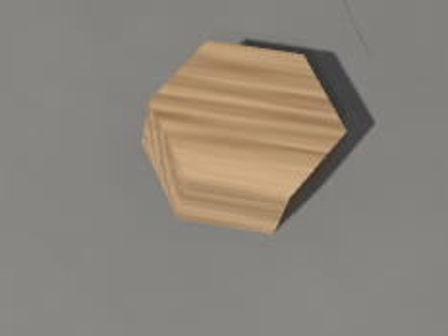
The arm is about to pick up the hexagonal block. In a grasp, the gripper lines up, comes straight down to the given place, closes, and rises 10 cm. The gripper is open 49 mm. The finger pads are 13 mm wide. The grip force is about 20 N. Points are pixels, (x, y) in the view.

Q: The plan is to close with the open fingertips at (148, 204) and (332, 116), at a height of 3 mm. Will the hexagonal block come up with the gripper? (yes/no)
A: yes
